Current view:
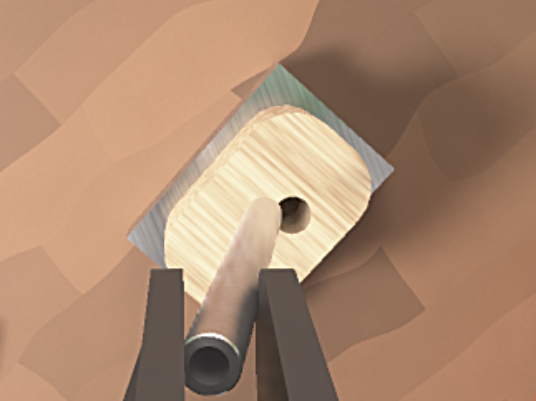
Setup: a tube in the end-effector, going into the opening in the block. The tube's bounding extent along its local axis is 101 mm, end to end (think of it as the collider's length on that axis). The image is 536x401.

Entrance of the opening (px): [292, 215]
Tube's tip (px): [263, 215]
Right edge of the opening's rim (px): [311, 215]
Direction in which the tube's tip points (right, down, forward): [0.14, -0.25, 0.96]
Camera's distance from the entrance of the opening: 23.9 cm

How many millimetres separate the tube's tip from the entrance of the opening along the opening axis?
Unclear from nearly end-on: roughly 13 to 38 mm. A look from the side would help.
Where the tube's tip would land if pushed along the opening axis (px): [257, 200]
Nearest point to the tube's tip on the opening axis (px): [302, 231]

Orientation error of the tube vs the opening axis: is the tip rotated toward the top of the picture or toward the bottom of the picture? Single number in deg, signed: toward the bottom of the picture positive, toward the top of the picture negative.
0

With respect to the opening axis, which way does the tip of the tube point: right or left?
Right

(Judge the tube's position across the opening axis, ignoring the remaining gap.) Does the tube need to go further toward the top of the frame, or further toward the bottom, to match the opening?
Further toward the bottom
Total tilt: 8°
